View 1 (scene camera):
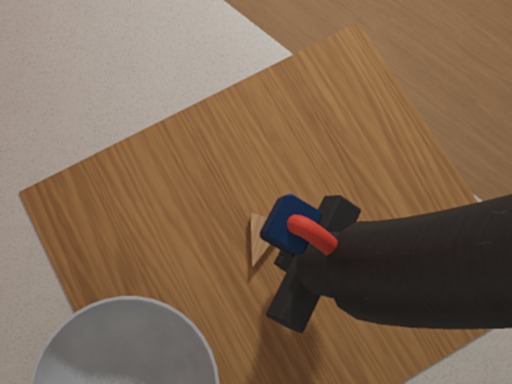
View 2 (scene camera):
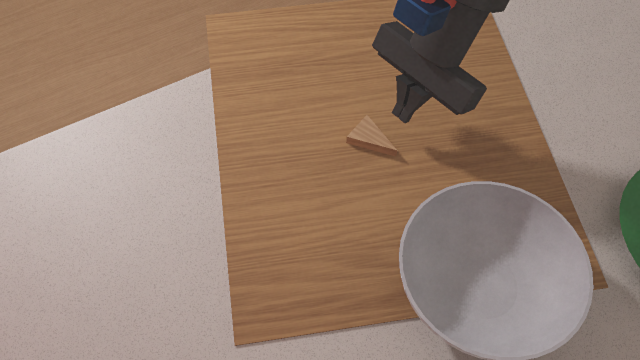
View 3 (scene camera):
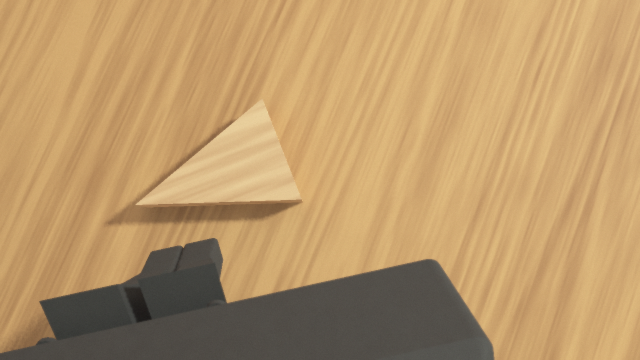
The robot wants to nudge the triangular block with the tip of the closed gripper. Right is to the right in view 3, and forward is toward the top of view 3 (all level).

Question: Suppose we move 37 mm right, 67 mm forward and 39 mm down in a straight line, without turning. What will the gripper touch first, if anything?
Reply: The triangular block
